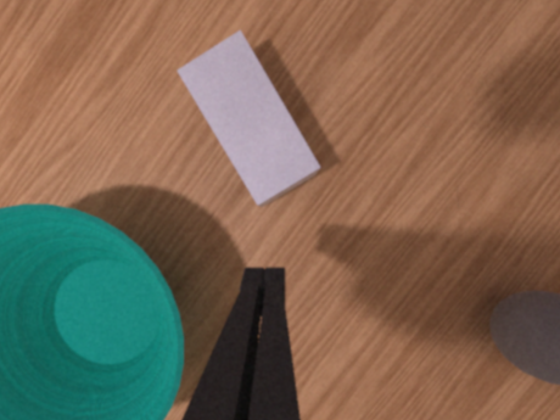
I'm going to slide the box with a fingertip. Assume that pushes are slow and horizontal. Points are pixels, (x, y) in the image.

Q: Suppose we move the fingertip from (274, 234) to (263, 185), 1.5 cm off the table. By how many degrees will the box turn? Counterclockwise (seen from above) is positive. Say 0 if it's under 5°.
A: 0
